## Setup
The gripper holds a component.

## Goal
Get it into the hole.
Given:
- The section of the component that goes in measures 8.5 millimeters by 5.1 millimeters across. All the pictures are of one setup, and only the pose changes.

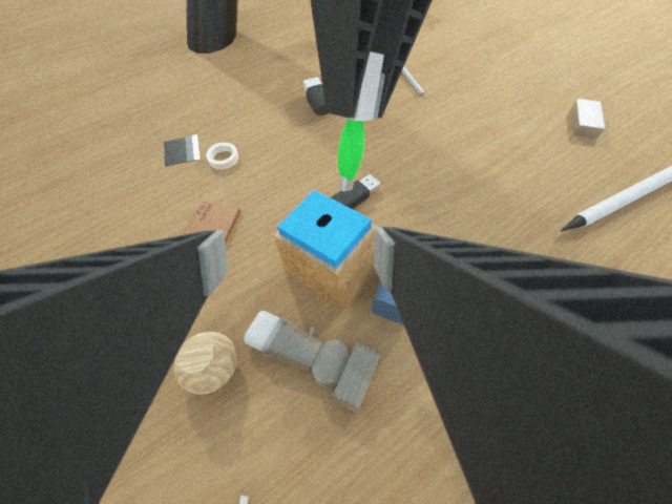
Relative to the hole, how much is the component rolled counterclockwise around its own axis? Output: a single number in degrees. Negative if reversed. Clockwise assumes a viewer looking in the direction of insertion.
-4

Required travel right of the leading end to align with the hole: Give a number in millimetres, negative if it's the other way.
-13.5

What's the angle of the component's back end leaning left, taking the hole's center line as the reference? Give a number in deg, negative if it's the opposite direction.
-15

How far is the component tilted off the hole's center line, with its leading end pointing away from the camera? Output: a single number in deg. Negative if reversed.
-27

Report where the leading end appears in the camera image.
(345, 189)

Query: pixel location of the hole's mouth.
(324, 220)

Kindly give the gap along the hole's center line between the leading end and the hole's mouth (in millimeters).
17.8 mm

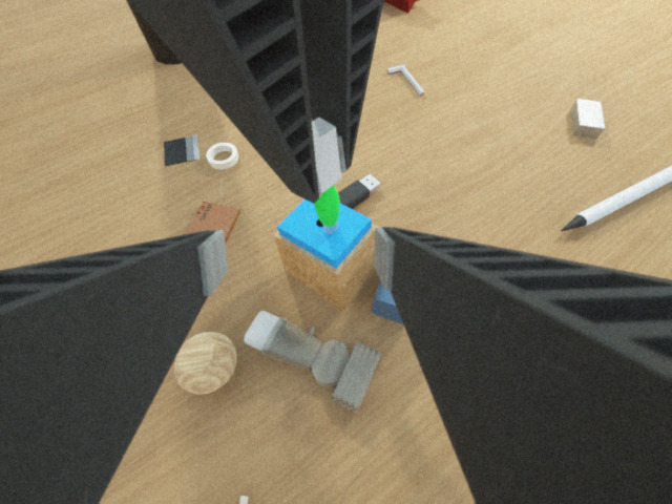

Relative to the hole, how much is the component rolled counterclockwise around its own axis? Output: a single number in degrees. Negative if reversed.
-10

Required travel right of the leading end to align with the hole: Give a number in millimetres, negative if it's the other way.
-3.1

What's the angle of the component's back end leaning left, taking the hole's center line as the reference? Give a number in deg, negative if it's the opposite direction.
0

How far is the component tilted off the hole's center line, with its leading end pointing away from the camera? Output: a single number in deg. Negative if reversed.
-1

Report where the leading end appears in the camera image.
(331, 228)

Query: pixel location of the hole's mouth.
(324, 220)

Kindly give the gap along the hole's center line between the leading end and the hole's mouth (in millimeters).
1.6 mm
